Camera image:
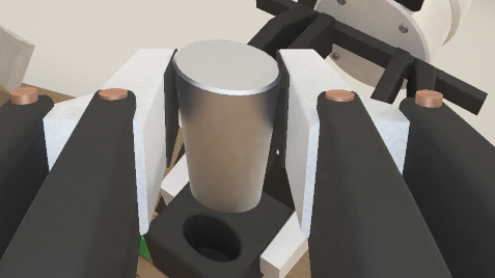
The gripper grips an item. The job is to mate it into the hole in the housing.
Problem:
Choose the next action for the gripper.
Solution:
Tilt the item's rear end 8.4° away from the camera, pivoting on its tip. Turn it 25.7° clockwise, as seen from its rear end. Shift the item 6 mm left and 5 mm toward the camera. Then guide it straight in.
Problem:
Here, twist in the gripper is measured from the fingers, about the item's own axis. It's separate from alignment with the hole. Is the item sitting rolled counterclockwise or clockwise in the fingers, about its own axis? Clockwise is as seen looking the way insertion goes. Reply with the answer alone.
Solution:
Clockwise
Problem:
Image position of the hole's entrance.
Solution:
(211, 236)
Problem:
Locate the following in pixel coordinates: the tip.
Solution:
(225, 192)
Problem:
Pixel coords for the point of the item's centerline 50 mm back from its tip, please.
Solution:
(226, 119)
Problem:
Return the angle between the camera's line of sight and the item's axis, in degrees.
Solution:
21.9°
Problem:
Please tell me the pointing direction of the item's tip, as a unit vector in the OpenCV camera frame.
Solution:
[0.06, 0.56, 0.83]
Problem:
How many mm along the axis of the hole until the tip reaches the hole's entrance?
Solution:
24 mm
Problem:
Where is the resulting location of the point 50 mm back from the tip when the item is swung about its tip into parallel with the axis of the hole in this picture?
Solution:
(221, 96)
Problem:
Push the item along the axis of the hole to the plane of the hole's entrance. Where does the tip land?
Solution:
(226, 224)
